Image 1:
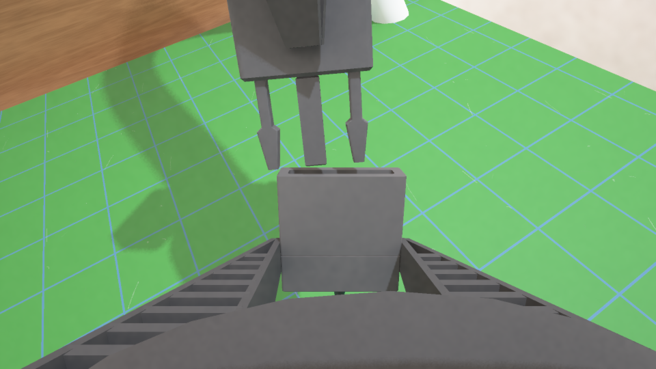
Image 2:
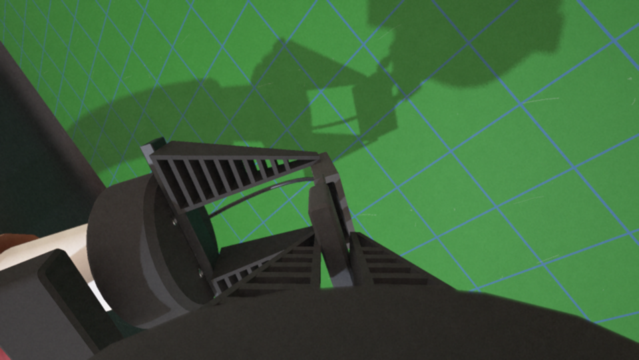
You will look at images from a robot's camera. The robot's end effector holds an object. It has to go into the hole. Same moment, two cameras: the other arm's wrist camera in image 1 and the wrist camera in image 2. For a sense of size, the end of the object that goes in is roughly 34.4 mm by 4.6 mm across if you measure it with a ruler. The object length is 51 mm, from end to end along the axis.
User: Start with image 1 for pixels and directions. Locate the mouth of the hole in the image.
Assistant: (340, 171)
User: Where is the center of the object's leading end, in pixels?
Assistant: (316, 163)
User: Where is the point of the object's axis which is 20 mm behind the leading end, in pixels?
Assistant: (309, 101)
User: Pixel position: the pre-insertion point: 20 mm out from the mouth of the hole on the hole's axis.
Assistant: (341, 111)
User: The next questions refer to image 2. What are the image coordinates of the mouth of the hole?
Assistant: (337, 214)
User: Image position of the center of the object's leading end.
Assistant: (328, 204)
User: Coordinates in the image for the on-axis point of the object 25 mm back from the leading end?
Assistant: (331, 226)
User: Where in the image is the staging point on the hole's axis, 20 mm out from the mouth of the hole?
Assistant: (345, 234)
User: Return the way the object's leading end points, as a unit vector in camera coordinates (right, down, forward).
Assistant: [-0.02, -0.27, 0.96]
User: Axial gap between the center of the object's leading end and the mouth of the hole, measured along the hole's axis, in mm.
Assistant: 3.4 mm
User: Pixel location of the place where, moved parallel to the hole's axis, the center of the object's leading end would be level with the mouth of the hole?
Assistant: (327, 202)
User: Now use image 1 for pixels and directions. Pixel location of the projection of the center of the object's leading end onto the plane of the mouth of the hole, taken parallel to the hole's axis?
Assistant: (316, 174)
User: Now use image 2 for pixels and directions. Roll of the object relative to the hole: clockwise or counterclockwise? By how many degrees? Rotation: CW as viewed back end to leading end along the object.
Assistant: 1 degree counterclockwise
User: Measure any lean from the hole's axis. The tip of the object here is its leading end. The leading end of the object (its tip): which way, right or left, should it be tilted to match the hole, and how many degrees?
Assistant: Left, 4°
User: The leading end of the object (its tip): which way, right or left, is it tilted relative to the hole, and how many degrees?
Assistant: Right, 4°
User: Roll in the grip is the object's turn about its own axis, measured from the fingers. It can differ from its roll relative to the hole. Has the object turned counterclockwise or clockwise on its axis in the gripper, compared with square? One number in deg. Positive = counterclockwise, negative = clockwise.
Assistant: 17
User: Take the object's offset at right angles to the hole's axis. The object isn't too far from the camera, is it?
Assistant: No, it isn't.
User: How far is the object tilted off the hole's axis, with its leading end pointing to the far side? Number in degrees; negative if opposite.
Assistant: 5
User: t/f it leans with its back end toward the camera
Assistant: true
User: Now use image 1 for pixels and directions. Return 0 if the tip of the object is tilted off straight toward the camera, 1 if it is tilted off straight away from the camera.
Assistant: 1
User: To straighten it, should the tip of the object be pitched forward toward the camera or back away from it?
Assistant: The tip should be pitched forward toward the camera.
